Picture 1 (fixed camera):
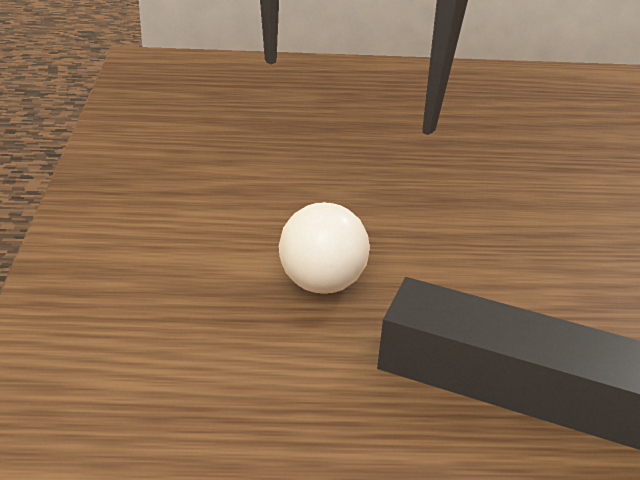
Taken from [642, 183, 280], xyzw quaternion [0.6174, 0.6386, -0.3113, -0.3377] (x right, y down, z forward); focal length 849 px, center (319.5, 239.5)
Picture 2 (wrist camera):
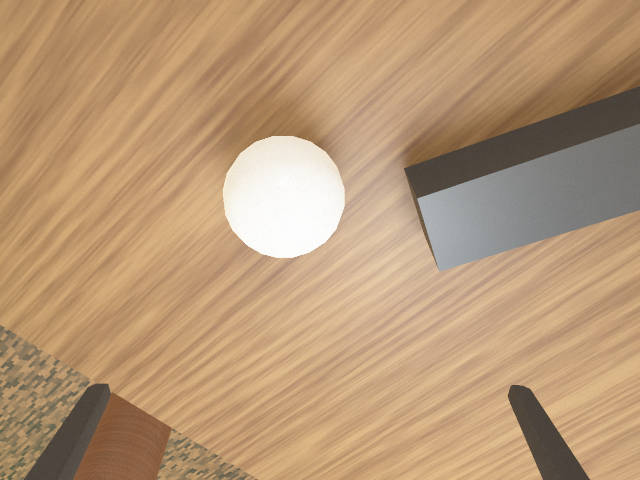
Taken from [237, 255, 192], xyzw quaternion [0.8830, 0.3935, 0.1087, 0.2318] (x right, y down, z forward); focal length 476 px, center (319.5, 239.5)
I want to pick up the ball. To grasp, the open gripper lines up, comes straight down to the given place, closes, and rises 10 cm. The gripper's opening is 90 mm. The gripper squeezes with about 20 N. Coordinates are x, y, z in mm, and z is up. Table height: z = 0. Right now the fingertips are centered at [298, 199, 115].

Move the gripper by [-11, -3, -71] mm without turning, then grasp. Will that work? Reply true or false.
false

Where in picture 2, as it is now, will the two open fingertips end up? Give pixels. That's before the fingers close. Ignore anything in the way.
[154, 220] and [414, 222]

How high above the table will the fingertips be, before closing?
45 mm

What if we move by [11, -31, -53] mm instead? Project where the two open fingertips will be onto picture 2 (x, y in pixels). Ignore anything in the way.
[140, 332] and [396, 333]

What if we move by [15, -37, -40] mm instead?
[126, 374] and [395, 375]

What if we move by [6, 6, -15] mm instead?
[164, 346] and [519, 348]

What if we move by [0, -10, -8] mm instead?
[97, 383] and [460, 385]

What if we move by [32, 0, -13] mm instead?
[225, 413] and [551, 414]

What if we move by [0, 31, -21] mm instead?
[218, 262] and [588, 265]

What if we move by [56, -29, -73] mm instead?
[244, 359] and [457, 360]
